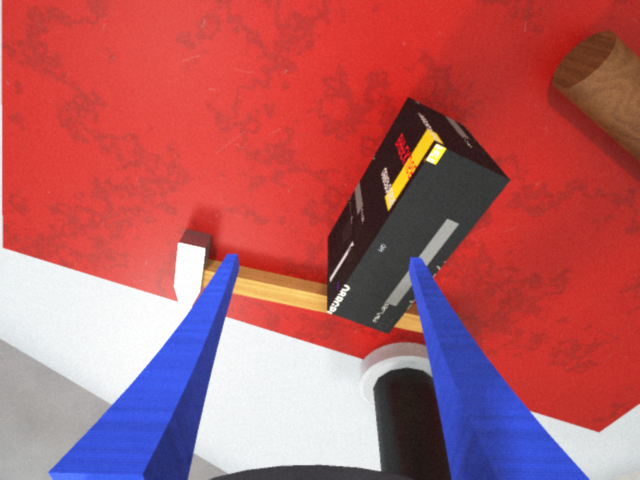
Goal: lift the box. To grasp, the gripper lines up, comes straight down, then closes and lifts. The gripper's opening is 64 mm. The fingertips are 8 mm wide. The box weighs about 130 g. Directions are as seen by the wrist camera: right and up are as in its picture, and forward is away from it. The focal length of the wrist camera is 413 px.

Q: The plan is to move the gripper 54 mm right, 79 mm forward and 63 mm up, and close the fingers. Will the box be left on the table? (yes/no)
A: yes

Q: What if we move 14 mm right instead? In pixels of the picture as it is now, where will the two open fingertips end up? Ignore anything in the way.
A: (275, 260) and (446, 263)

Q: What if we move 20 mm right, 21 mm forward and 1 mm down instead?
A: (294, 259) and (445, 262)

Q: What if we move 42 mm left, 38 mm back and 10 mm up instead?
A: (65, 233) and (291, 237)

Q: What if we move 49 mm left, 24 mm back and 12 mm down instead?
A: (68, 303) and (270, 307)

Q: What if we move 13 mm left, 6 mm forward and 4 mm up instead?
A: (209, 248) and (373, 252)

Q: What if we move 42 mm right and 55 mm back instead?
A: (366, 271) and (633, 277)

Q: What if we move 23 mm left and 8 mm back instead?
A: (171, 261) and (350, 265)

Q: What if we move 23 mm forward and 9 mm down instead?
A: (249, 277) and (398, 280)
